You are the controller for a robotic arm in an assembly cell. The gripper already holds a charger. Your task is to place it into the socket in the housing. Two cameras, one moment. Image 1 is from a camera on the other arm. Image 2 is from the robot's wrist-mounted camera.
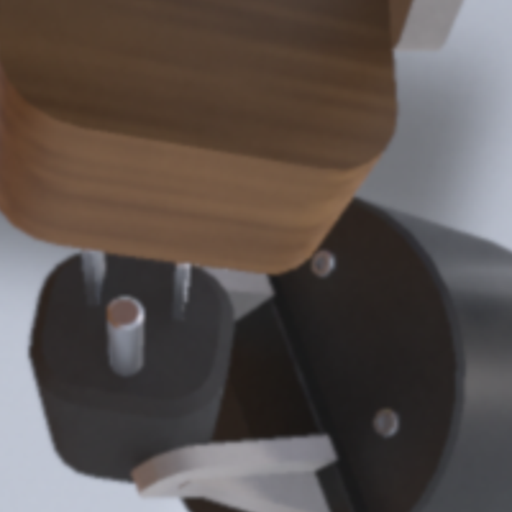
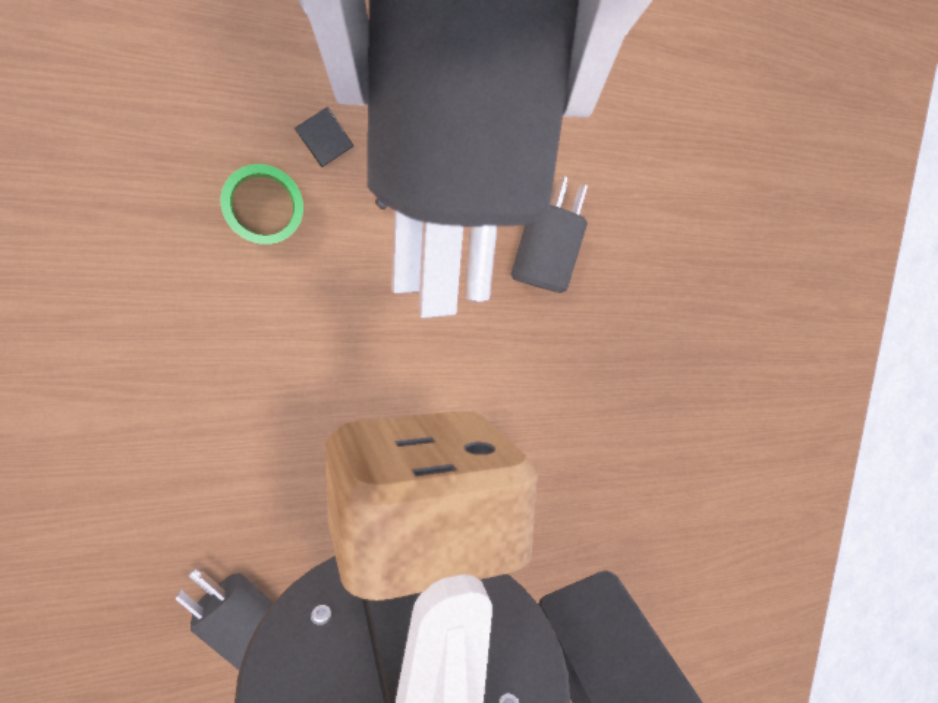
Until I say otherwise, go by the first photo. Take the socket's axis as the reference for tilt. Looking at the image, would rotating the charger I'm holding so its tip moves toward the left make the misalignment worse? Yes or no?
Yes
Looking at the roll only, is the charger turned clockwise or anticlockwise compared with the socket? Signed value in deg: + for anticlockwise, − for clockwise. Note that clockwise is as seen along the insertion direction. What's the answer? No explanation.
+7.5
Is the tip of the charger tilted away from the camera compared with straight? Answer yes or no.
no
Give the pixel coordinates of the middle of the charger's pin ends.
(132, 272)
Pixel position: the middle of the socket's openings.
(211, 148)
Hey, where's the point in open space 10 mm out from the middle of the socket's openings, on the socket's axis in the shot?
(188, 200)
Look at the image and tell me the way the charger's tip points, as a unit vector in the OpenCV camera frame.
[0.07, -0.27, -0.96]
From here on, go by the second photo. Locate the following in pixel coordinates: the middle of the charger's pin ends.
(448, 301)
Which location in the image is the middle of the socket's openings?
(450, 451)
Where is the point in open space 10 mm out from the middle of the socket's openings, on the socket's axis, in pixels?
(452, 401)
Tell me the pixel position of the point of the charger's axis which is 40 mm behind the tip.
(466, 51)
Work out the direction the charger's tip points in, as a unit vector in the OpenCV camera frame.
[-0.09, 0.91, 0.41]
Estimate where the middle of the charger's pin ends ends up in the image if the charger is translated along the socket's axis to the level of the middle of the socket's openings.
(444, 445)
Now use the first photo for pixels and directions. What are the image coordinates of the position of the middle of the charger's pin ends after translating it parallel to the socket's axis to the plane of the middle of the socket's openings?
(181, 141)
